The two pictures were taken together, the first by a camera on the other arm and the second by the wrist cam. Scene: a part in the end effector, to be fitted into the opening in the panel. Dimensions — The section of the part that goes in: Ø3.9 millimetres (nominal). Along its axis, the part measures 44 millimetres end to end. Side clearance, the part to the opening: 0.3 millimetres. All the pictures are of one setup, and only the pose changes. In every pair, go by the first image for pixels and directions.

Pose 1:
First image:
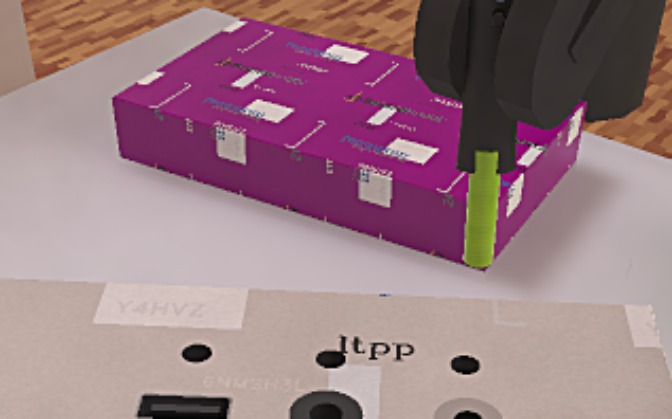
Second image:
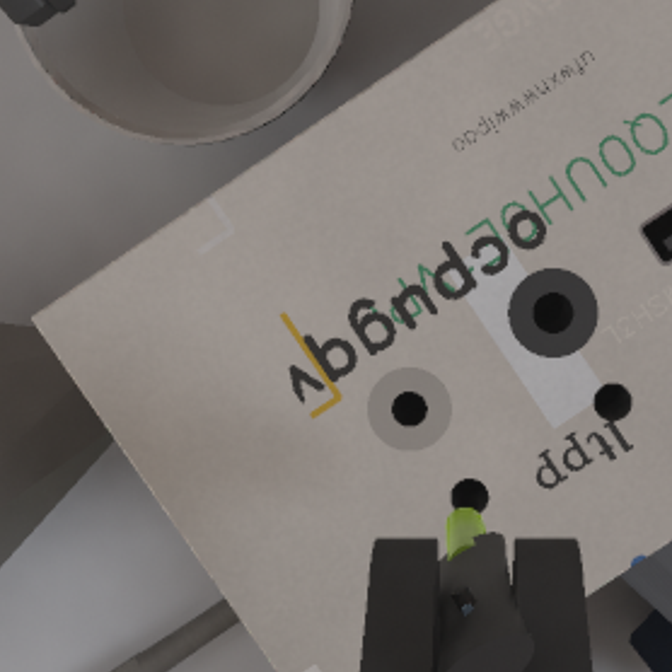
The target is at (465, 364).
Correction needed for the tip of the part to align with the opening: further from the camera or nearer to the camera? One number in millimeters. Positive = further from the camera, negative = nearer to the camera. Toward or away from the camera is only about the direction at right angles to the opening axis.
+1
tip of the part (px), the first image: (478, 260)
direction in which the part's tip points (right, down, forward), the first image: [0.02, 0.72, 0.70]

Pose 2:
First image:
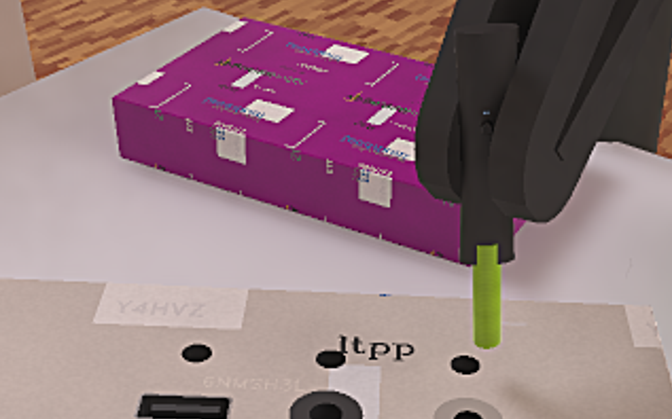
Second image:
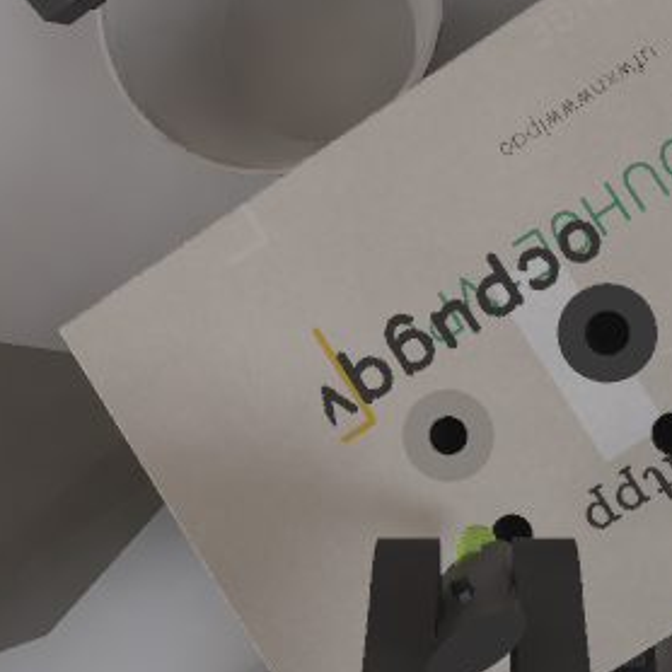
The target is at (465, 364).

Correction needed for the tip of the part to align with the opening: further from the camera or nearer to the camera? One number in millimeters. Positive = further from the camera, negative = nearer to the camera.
+1
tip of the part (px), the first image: (487, 341)
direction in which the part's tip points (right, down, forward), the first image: [0.09, 0.74, 0.67]

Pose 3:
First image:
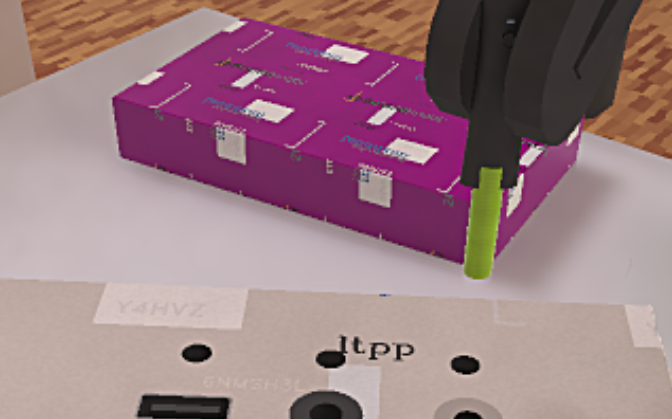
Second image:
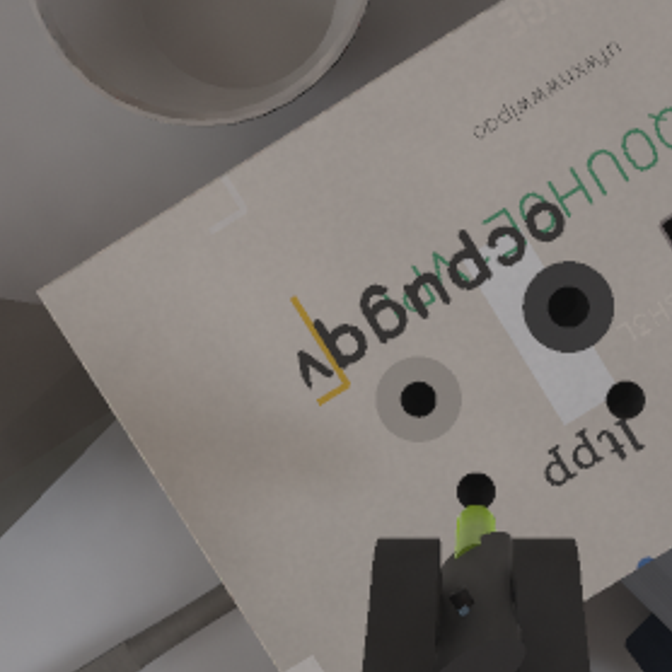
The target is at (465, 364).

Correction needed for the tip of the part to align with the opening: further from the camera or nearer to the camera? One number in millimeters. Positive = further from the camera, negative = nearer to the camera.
0
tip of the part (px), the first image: (477, 271)
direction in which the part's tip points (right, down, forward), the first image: [-0.02, 0.71, 0.71]

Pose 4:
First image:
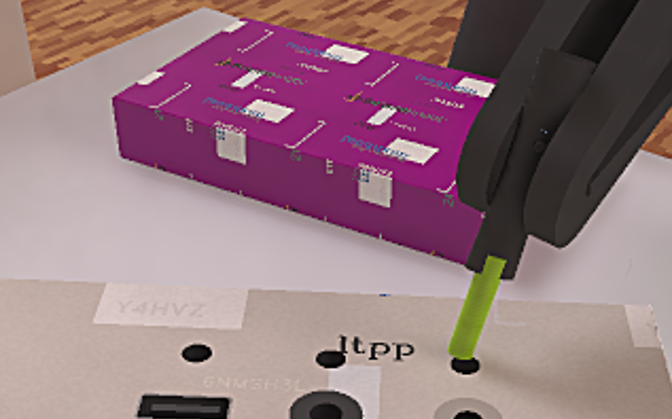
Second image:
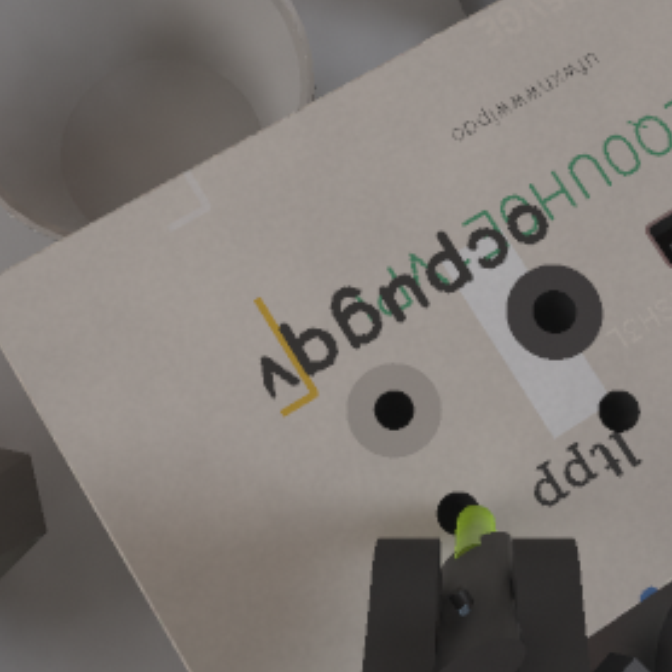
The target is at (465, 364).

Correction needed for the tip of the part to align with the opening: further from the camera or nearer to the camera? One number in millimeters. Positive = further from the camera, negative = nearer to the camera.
-2
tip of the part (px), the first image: (459, 353)
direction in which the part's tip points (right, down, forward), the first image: [-0.26, 0.79, 0.55]

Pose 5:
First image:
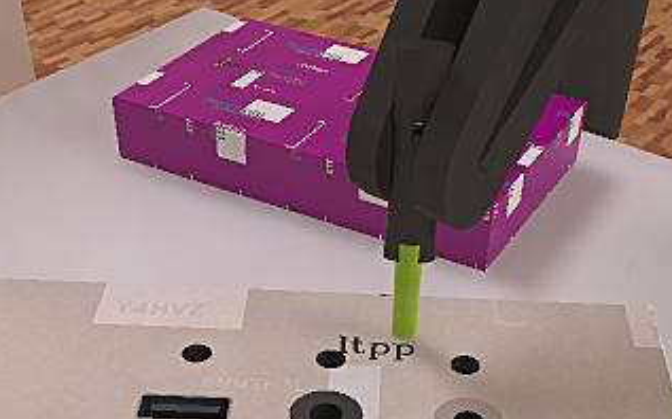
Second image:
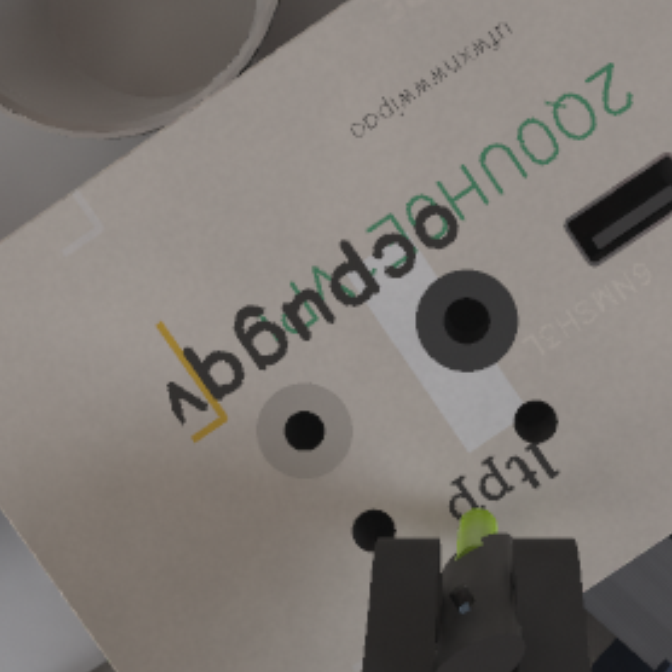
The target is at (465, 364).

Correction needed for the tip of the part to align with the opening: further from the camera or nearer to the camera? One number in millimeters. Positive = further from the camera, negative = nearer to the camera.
-5
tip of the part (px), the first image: (403, 332)
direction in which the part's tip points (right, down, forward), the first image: [-0.02, 0.70, 0.72]

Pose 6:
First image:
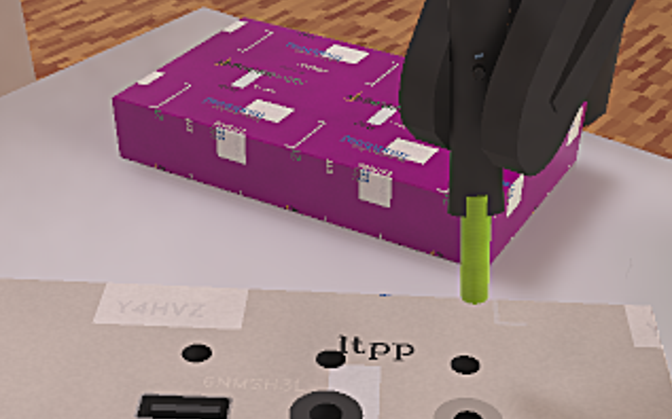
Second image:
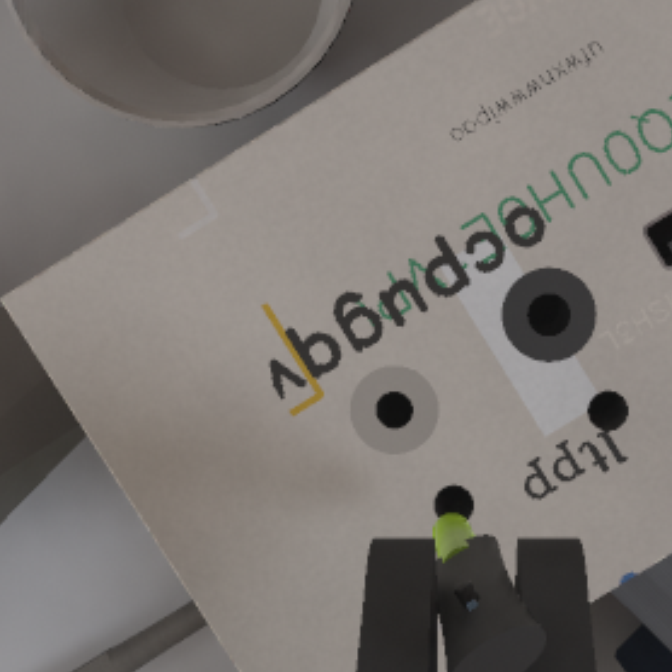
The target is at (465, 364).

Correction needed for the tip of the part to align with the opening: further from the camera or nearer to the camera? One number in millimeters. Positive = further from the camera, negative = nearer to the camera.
0
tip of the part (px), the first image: (474, 296)
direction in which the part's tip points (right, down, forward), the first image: [0.07, 0.72, 0.69]
